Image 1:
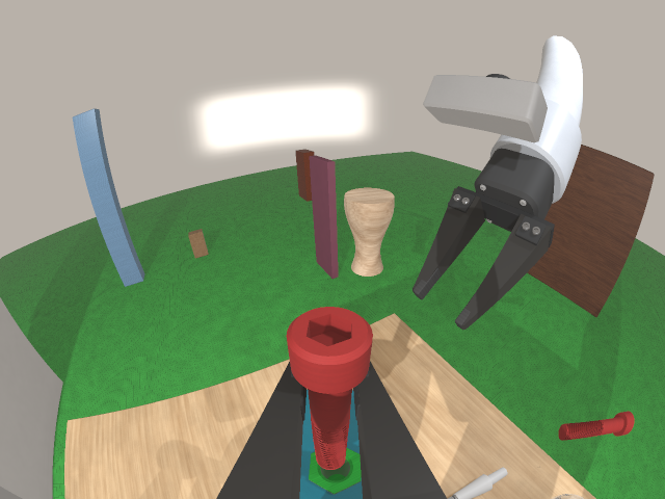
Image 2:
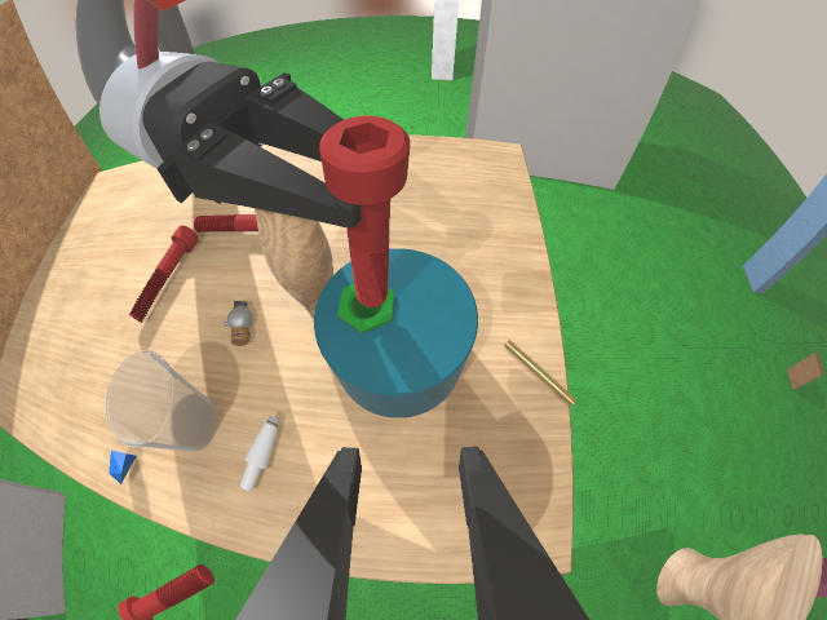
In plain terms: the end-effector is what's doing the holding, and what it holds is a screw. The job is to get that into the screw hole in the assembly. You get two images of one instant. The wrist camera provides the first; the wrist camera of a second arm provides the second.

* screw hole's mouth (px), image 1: [335, 467]
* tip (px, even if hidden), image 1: [330, 457]
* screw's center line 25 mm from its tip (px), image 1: [330, 443]
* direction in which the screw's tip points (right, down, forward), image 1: [0.00, 0.91, 0.41]
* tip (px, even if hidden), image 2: [371, 293]
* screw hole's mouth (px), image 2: [365, 302]
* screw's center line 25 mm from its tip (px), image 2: [370, 274]
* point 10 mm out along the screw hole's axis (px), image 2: [364, 295]
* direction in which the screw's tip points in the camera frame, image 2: [-0.08, 0.40, 0.91]
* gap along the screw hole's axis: 0.0115 m
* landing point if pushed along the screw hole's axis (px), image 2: [373, 302]
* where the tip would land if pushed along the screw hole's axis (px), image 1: [331, 461]
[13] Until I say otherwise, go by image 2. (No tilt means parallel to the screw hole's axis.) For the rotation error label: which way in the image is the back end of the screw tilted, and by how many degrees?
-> Right, 3°
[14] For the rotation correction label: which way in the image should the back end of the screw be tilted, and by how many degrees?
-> Left, 3°
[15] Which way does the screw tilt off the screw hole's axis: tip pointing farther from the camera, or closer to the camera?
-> farther
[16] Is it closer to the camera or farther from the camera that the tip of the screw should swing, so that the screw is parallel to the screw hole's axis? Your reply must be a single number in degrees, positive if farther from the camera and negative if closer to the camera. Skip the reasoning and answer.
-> -6
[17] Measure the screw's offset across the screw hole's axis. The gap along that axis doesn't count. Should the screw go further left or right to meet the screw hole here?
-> left
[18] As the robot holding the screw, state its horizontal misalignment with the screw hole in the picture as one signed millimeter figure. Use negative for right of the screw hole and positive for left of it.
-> -4.9 mm
